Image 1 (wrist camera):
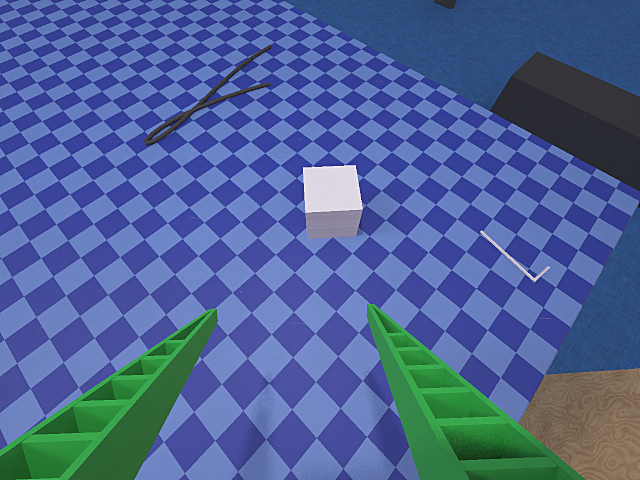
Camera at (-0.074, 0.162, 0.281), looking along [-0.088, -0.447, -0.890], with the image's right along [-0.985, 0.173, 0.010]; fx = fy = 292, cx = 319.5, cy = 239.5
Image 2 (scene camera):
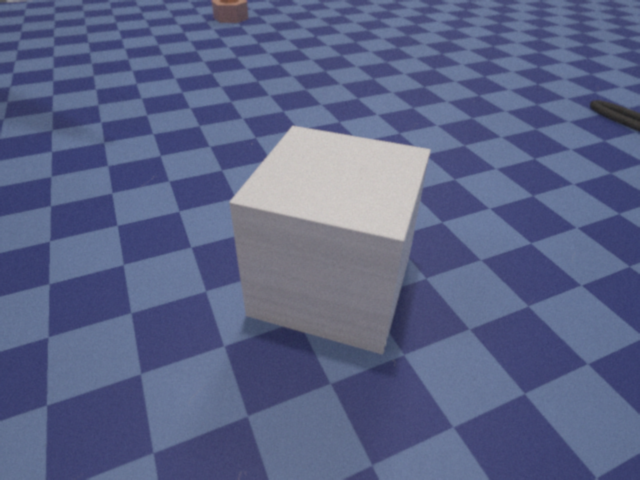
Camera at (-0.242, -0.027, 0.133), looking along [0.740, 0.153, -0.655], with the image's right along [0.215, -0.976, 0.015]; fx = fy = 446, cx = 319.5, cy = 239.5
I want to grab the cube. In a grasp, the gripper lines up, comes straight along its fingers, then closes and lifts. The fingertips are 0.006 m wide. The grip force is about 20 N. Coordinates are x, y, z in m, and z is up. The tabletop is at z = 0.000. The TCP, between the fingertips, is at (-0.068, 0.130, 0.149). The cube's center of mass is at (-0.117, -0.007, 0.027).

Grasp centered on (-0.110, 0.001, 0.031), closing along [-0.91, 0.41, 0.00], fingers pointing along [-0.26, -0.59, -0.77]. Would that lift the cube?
No
